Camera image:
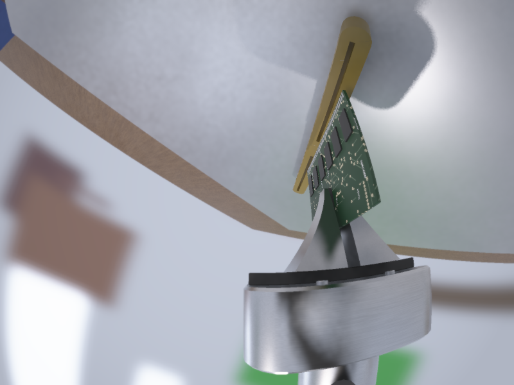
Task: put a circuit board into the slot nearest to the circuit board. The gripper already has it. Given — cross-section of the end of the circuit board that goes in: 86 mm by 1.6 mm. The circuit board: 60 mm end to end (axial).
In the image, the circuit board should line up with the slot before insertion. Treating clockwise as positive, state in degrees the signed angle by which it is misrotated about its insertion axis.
+2.2°

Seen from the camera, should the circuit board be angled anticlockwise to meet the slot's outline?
Yes

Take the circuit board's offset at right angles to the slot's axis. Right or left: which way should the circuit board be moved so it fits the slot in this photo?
right

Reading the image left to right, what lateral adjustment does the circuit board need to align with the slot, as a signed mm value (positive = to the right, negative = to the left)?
+1.2 mm

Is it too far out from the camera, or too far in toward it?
Too far out from the camera, 22.2 mm.

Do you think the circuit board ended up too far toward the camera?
No

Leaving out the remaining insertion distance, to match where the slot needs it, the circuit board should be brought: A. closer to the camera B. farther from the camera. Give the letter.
A

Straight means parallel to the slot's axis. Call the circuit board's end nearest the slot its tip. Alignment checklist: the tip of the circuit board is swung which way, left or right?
left

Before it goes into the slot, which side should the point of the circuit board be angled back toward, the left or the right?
It should be angled back toward the right.
